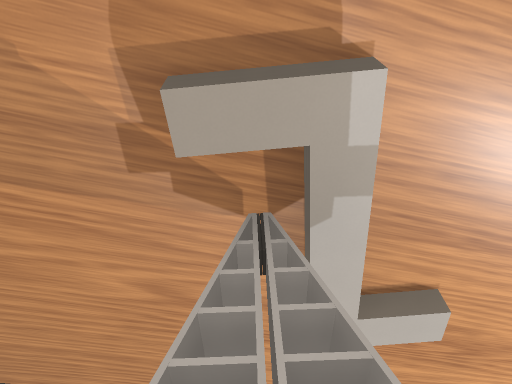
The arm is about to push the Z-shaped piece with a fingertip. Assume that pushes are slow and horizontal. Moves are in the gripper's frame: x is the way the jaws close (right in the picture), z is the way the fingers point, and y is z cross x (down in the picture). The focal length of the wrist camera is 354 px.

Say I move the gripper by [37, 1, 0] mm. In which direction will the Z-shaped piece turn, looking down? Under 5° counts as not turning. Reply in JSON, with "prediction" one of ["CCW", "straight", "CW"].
{"prediction": "CW"}

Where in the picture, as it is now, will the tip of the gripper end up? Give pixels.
[352, 223]

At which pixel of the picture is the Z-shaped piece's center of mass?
[334, 237]

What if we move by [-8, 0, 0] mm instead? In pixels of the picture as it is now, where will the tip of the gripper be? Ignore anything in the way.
[239, 226]

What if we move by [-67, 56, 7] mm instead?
[129, 306]

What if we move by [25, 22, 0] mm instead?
[319, 262]
